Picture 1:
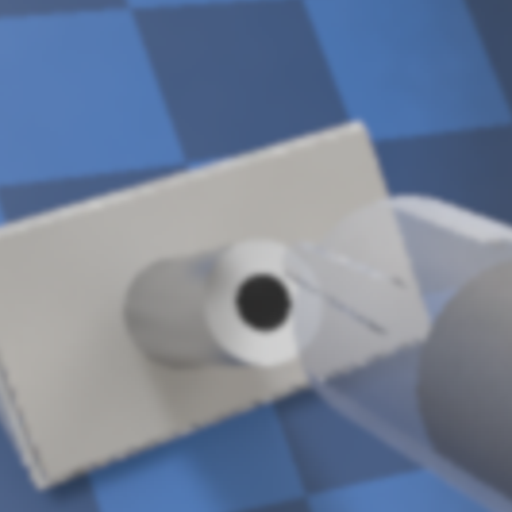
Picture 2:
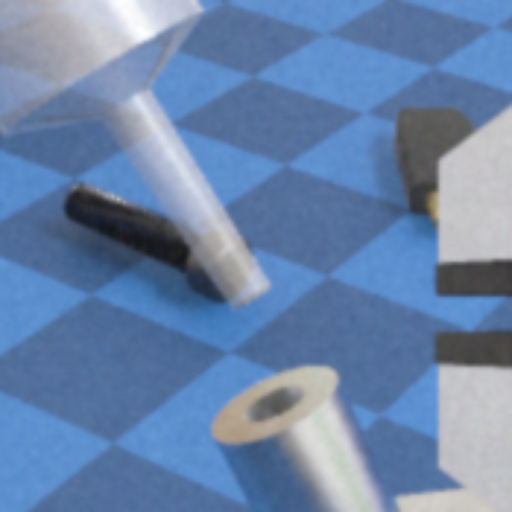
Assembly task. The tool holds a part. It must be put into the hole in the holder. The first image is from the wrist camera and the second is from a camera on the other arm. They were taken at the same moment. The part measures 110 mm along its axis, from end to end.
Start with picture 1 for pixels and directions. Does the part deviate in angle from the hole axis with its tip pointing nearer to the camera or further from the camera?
further
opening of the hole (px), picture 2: (274, 403)
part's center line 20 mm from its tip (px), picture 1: (389, 306)
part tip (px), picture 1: (301, 262)
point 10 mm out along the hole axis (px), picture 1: (303, 297)
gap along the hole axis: 11.1 mm
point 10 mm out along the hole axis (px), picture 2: (229, 311)
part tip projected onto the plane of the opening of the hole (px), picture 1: (256, 269)

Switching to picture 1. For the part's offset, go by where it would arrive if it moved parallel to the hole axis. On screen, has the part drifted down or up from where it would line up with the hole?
Up

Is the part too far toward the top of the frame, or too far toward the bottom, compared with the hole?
Too far toward the top
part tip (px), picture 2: (251, 297)
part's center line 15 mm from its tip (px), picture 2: (156, 152)
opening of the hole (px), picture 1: (263, 302)
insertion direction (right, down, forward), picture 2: [0.36, 0.85, 0.38]
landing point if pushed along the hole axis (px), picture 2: (302, 401)
